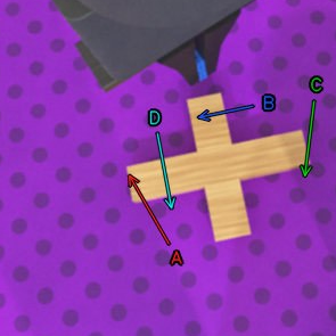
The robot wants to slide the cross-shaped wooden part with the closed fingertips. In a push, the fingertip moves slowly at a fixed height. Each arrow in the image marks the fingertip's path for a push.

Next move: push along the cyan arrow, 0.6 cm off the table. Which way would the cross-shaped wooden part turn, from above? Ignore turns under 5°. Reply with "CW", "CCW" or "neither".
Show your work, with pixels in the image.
The push goes from (157, 133) to (171, 208).
In the image, it goes mostly down.
The center of mass is at (218, 166).
The push's line passes left of the center of mass.
Pushing down, left of the center of mass, turns it counterclockwise.
Answer: CCW
